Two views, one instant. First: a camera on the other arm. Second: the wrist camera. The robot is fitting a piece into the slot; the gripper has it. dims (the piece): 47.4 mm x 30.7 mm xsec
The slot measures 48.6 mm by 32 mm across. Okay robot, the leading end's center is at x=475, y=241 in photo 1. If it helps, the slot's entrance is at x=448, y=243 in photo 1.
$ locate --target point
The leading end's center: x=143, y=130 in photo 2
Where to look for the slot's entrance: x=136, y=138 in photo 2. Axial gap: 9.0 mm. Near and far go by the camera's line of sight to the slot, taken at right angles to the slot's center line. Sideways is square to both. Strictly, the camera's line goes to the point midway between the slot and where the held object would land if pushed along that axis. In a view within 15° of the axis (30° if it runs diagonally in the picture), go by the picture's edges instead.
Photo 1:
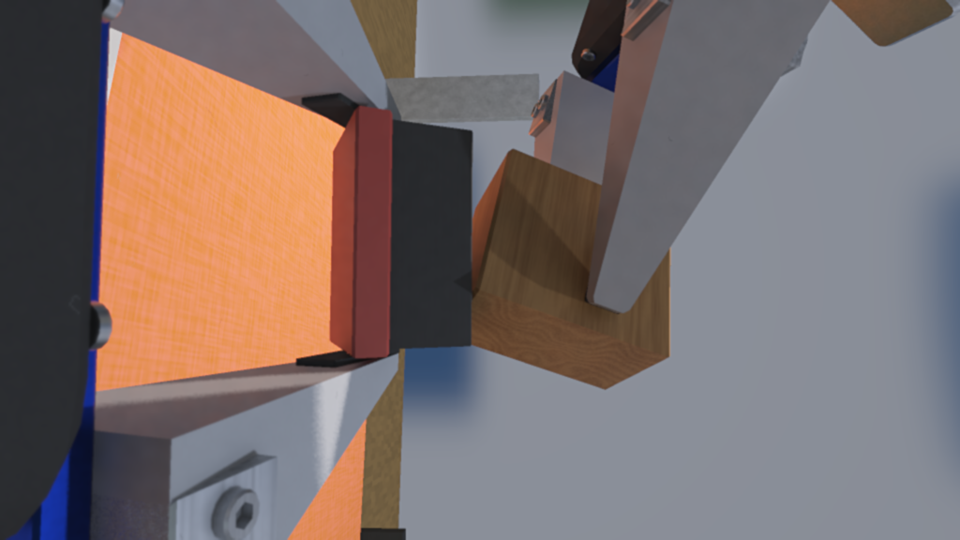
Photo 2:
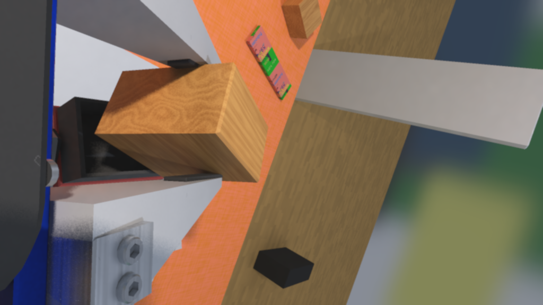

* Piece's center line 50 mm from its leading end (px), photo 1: x=630, y=298
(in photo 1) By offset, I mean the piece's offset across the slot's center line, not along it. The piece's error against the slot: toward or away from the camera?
Away
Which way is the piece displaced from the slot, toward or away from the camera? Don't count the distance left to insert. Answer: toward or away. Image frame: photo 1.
away
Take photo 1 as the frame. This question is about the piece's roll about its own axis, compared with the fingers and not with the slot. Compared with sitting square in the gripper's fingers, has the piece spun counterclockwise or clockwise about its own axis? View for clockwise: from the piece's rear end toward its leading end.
Clockwise
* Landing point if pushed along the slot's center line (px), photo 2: x=133, y=134
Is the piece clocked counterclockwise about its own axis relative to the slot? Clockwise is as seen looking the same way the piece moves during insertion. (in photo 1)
No
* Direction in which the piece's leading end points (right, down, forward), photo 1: [-0.92, -0.34, -0.18]
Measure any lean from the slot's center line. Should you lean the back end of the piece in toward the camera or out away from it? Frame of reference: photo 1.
away
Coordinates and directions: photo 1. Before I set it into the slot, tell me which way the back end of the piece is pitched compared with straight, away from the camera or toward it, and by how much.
Toward the camera by 13°
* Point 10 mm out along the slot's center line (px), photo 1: x=481, y=245
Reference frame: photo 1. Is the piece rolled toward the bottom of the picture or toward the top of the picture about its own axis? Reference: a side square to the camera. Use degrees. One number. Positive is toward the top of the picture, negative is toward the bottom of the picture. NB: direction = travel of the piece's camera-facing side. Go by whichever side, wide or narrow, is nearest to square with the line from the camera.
36
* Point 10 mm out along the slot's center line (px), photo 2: x=148, y=134
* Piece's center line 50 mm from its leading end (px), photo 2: x=241, y=129
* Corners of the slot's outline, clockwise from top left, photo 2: x=79, y=100, x=174, y=112, x=181, y=168, x=85, y=173
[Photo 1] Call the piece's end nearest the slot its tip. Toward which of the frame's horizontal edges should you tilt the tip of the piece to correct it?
Toward the bottom edge
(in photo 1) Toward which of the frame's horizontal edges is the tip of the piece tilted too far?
Toward the top edge
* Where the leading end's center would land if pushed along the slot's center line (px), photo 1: x=445, y=239
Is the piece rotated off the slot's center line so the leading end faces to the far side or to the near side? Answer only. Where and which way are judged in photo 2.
Near side
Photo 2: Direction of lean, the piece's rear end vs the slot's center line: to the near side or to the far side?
Far side
